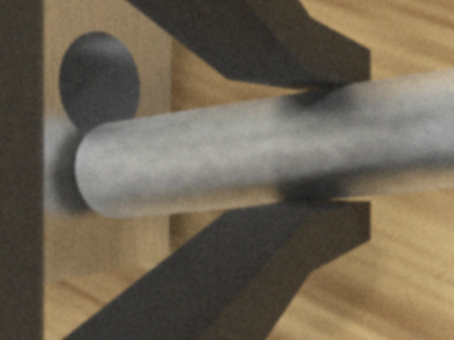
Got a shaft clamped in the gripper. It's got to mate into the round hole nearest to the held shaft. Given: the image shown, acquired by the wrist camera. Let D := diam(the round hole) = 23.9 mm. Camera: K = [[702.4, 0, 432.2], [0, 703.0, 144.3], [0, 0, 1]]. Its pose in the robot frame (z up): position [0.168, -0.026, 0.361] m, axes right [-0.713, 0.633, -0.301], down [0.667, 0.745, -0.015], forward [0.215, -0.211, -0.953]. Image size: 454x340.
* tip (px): (116, 170)
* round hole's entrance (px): (102, 86)
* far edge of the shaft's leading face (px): (152, 167)
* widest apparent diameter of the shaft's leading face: 95 px
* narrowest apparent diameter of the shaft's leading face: 76 px
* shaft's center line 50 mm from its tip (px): (311, 146)
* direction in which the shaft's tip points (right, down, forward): [-0.92, 0.11, 0.39]
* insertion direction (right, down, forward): [-0.95, 0.00, 0.30]
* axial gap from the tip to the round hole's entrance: 0.004 m
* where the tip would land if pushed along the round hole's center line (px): (101, 170)
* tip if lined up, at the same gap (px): (117, 85)
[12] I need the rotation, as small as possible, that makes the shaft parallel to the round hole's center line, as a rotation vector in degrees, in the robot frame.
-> [-4, -4, -6]
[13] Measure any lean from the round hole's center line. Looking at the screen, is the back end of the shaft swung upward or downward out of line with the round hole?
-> upward
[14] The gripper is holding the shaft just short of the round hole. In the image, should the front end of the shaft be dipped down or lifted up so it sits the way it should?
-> up
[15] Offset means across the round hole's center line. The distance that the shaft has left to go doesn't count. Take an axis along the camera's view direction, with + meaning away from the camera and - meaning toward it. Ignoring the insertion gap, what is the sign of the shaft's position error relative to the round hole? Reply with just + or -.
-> -
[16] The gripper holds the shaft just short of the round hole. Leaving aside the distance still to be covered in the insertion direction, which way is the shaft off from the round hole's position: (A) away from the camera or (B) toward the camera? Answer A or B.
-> B
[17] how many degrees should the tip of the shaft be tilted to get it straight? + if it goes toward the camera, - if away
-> +5°
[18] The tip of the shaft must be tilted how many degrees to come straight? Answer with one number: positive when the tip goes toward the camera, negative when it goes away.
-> +5°
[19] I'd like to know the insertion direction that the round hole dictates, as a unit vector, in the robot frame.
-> [0.75, -0.67, 0.00]
